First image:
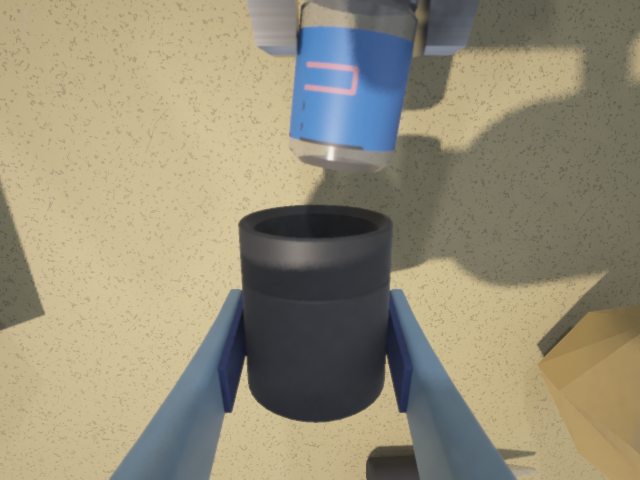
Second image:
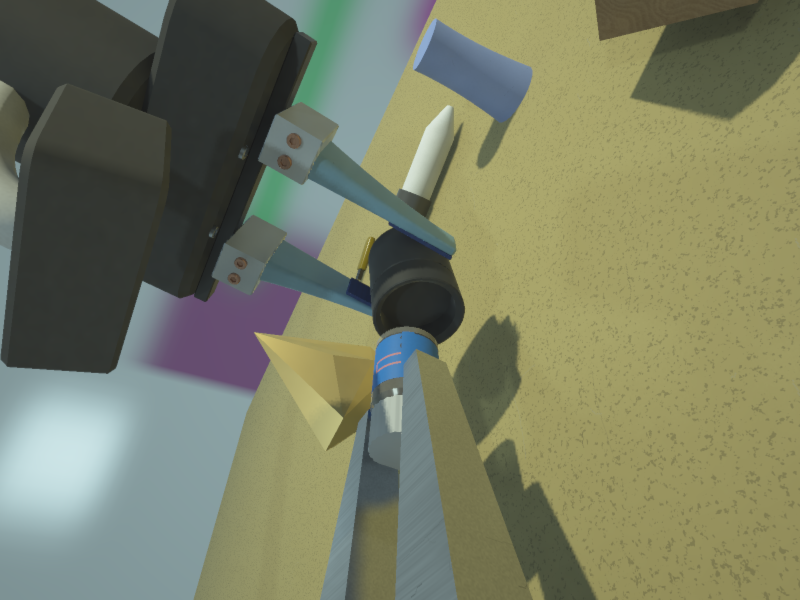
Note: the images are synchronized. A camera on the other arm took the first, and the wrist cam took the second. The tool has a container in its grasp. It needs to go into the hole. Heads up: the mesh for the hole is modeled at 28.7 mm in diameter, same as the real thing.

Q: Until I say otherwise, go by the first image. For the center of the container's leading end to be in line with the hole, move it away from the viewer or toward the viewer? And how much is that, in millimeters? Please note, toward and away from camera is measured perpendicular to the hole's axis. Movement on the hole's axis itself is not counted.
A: 3.9 mm away

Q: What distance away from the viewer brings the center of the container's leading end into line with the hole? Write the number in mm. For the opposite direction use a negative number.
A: 3.9

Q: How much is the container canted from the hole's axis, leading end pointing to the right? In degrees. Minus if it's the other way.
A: -7

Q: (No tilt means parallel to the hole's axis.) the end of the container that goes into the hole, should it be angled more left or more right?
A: right

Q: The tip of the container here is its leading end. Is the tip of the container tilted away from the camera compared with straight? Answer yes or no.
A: yes

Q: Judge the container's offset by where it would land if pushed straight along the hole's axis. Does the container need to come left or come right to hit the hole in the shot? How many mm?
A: Left, 5.0 mm
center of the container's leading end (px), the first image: (338, 163)
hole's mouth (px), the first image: (315, 218)
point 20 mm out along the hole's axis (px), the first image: (315, 127)
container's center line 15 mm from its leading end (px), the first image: (349, 86)
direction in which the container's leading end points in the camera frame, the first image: [-0.12, 0.93, 0.35]
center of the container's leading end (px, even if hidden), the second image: (407, 344)
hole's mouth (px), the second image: (419, 316)
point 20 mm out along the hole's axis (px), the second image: (426, 353)
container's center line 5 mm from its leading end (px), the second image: (406, 355)
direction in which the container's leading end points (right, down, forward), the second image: [0.03, -0.65, 0.76]
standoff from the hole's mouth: 12.9 mm
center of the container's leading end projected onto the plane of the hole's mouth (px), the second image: (403, 321)
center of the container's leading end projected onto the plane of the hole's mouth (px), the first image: (338, 222)

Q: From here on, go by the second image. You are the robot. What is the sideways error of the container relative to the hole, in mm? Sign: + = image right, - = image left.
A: -6.1 mm

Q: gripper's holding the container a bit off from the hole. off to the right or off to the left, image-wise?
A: to the left
